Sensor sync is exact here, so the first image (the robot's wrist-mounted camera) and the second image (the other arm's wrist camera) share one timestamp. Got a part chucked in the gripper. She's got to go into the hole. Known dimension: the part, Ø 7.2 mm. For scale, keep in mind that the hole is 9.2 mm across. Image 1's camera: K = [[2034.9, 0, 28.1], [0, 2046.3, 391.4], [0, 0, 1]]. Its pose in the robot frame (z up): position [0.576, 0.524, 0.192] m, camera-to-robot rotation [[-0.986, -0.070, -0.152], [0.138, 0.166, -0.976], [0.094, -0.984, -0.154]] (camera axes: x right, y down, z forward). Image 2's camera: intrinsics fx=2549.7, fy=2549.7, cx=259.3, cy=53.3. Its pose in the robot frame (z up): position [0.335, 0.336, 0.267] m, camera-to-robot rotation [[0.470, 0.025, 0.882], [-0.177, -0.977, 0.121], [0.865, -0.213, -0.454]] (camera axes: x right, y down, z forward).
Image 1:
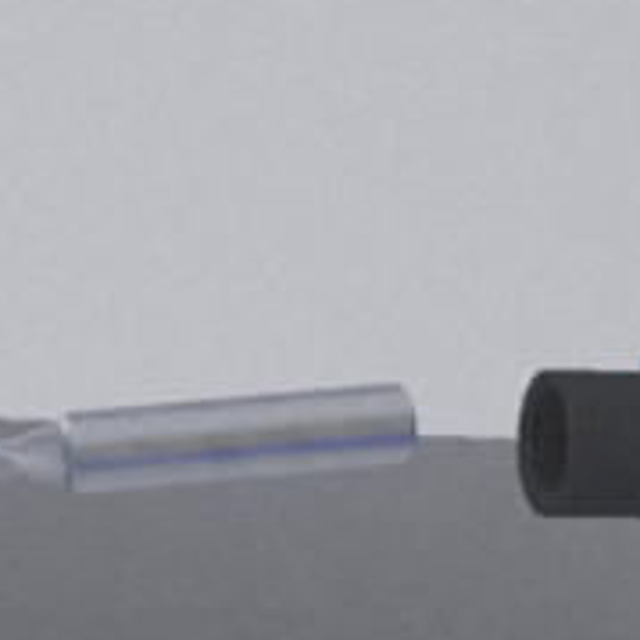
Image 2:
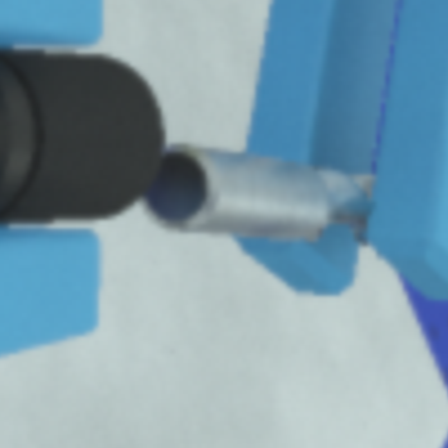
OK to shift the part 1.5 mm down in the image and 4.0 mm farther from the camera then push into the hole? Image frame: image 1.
No. That move goes the wrong way. Tilt the part's back end 6 degrees up in the image and 3 degrees closer to the camera, pivoting on its leading end. Shift the part 1.5 mm down in the image and 4.0 mm closer to the camera. Then guide it straight in.
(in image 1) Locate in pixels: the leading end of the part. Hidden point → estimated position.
(407, 421)
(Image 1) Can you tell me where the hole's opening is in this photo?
(544, 442)
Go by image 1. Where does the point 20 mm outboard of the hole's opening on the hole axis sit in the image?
(324, 437)
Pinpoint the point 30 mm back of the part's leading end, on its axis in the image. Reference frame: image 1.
(74, 452)
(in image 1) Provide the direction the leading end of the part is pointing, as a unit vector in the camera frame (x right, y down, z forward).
[0.99, -0.09, 0.09]
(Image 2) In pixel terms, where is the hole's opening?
(91, 137)
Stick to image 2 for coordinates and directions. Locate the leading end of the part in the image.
(175, 187)
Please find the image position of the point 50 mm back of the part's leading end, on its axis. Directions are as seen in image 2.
(353, 208)
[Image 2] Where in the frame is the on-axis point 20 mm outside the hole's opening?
(206, 138)
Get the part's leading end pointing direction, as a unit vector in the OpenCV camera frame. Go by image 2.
[-0.33, -0.09, -0.94]
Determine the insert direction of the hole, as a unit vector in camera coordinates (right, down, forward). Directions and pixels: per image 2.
[-0.43, -0.03, -0.90]
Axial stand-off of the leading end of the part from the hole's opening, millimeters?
11.2 mm
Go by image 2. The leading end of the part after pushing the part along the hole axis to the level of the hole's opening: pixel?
(109, 188)
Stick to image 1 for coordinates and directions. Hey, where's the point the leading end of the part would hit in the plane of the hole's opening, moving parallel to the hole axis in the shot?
(527, 424)
